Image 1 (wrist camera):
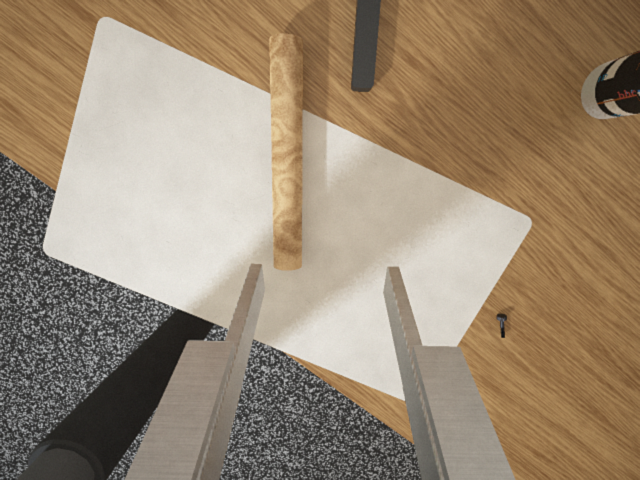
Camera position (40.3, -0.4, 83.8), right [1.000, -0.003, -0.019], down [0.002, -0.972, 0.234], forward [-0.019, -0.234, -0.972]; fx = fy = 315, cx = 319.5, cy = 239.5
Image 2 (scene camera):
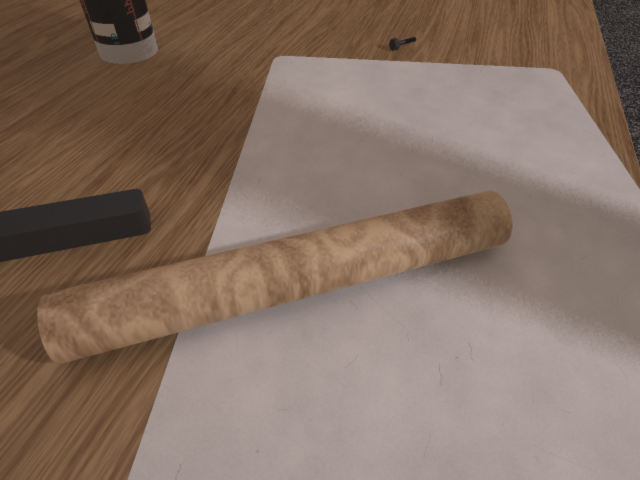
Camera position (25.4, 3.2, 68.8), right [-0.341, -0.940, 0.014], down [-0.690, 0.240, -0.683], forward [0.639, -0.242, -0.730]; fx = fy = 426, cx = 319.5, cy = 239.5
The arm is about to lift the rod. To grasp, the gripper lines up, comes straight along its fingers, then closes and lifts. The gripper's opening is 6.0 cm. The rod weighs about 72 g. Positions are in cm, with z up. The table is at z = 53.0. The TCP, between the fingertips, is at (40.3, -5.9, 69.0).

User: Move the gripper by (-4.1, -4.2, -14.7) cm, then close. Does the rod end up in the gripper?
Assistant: Yes.

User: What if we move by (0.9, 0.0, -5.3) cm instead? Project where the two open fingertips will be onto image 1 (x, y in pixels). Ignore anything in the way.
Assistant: (292, 249) and (383, 251)

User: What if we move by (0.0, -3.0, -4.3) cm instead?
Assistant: (278, 297) and (370, 299)
